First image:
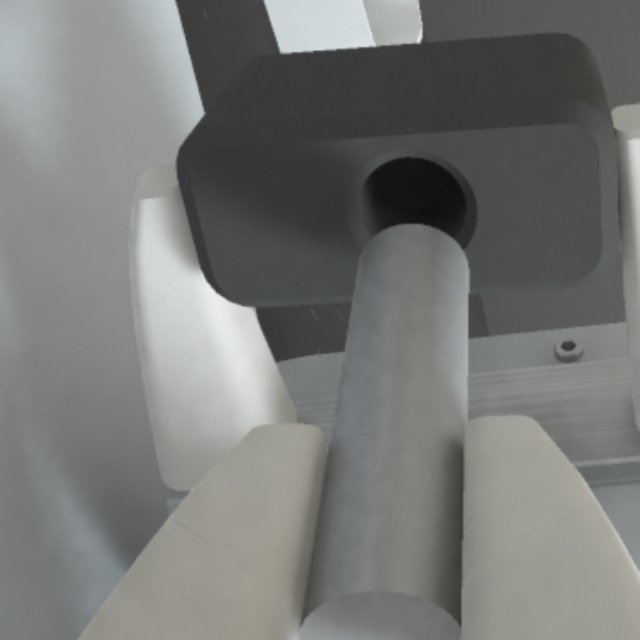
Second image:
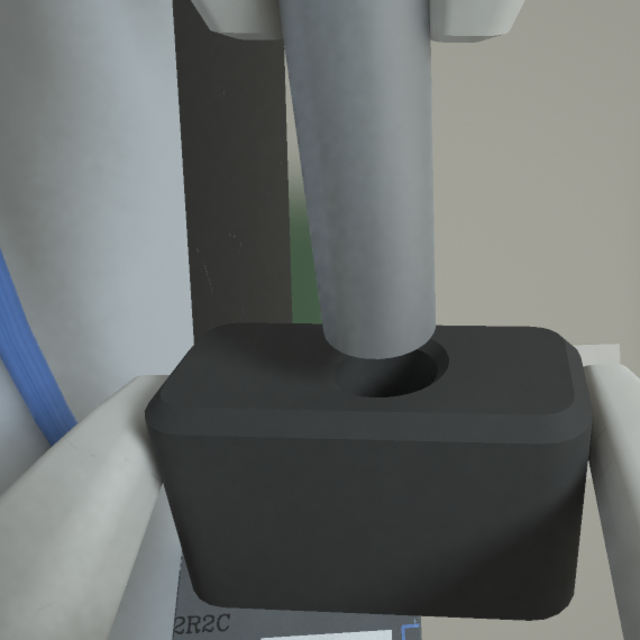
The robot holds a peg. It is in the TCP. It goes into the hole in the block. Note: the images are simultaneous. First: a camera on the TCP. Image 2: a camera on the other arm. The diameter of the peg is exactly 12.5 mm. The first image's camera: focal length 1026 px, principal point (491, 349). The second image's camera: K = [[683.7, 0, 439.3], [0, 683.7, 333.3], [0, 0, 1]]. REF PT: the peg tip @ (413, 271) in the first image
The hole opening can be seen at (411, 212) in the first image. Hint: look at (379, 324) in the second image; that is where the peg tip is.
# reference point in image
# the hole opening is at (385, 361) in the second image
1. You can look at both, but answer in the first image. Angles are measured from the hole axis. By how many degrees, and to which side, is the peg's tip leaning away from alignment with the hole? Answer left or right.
3 degrees, left

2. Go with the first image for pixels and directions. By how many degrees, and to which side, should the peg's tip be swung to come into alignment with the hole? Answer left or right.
3 degrees, right

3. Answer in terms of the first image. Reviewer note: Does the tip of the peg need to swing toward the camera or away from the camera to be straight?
The tip needs to swing 6° away from the camera.

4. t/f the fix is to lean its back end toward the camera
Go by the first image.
true

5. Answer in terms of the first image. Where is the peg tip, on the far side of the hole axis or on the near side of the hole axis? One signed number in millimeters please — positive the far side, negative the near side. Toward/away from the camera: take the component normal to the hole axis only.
3.7

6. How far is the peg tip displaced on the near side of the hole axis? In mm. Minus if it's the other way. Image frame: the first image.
-3.7
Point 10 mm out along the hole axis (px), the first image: (403, 250)
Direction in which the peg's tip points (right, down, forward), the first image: [-0.01, -0.63, 0.78]
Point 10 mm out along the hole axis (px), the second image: (380, 286)
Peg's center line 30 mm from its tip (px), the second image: (357, 38)
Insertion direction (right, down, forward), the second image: [0.02, 0.87, 0.48]
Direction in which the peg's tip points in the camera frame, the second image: [0.01, 0.81, 0.59]
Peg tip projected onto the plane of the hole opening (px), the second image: (383, 379)
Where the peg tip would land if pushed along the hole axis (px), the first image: (418, 242)
